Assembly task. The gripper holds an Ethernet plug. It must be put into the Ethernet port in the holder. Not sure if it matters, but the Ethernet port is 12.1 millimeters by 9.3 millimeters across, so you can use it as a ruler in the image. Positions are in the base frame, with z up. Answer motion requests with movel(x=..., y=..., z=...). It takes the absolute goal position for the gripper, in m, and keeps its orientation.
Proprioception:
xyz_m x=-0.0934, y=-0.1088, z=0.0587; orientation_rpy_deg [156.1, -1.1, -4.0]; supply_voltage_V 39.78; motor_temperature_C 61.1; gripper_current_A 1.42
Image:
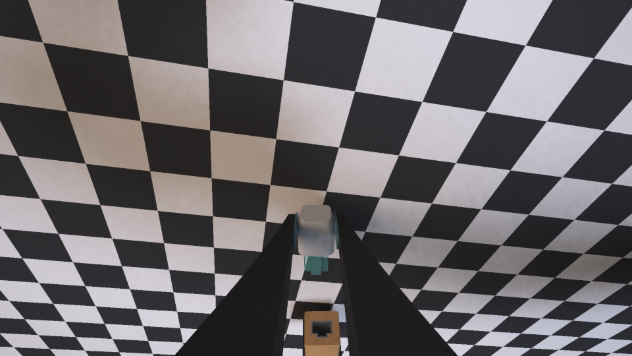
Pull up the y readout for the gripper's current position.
-0.1088
